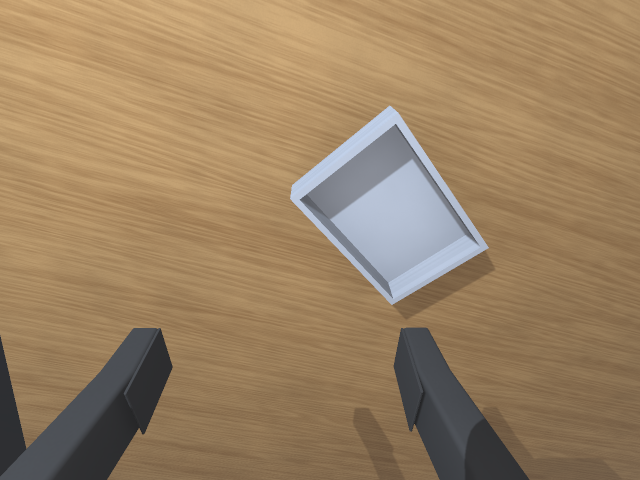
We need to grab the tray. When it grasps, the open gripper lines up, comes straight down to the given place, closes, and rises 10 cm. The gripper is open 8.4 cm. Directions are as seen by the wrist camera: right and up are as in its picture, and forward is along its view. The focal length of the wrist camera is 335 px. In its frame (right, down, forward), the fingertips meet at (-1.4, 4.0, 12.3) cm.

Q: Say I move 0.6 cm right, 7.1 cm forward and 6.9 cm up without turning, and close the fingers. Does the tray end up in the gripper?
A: No.

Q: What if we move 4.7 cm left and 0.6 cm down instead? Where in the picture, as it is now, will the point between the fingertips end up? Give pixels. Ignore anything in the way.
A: (155, 365)

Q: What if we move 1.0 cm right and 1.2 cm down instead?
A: (309, 381)

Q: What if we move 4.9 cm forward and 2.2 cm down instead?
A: (293, 359)

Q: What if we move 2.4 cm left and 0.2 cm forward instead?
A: (219, 345)

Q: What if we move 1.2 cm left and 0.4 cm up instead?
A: (249, 336)

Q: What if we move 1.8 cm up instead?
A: (283, 298)

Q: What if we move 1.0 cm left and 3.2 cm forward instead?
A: (269, 325)

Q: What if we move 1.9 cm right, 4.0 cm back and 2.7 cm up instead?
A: (342, 289)
